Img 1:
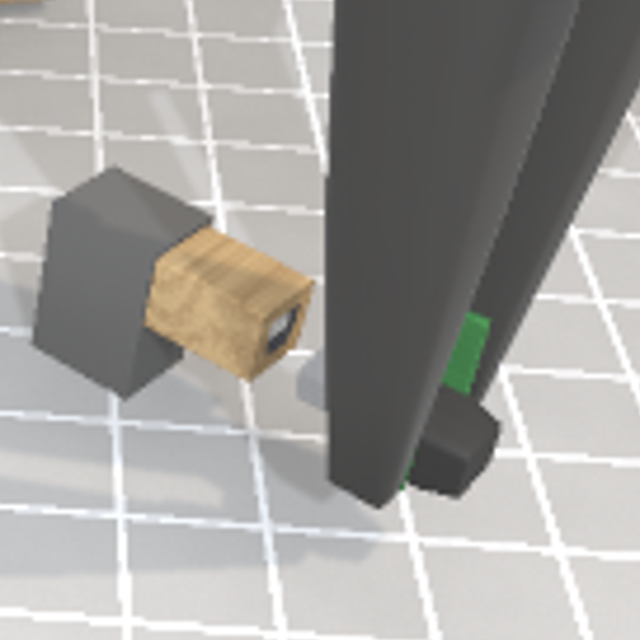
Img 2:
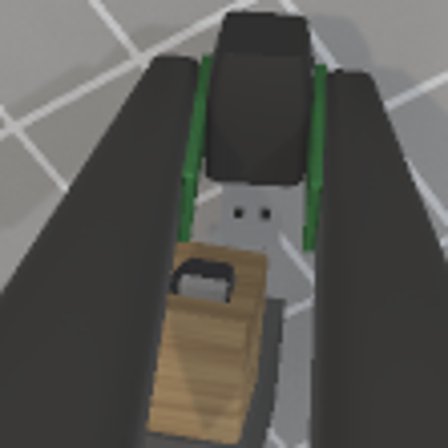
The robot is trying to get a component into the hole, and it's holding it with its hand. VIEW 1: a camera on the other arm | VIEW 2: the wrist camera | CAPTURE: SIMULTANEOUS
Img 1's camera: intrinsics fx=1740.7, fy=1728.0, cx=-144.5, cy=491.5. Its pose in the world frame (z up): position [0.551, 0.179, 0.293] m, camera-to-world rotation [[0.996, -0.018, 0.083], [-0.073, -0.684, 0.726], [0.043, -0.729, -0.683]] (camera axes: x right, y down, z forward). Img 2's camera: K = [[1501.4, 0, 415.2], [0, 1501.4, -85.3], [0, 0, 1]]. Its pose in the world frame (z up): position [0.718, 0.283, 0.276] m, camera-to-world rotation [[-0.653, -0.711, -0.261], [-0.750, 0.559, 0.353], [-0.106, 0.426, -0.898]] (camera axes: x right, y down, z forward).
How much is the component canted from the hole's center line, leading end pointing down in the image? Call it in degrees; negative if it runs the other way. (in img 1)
0.9
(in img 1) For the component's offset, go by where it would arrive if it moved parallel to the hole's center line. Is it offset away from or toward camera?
Toward
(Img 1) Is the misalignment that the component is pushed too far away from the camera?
No
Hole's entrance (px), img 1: [281, 331]
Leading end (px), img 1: [308, 373]
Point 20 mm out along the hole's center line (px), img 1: [384, 386]
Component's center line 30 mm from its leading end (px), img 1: [473, 458]
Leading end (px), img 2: [251, 230]
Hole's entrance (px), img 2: [204, 278]
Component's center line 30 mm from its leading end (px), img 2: [264, 40]
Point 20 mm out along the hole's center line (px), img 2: [212, 159]
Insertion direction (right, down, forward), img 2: [-0.12, 0.89, 0.44]
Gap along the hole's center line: 9.3 mm
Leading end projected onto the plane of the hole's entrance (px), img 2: [246, 284]
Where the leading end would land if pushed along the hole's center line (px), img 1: [261, 347]
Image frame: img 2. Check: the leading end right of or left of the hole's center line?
Right
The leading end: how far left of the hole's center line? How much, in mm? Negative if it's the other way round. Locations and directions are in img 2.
-5.8
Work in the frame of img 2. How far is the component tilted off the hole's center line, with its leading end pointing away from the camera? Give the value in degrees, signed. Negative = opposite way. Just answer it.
0.5
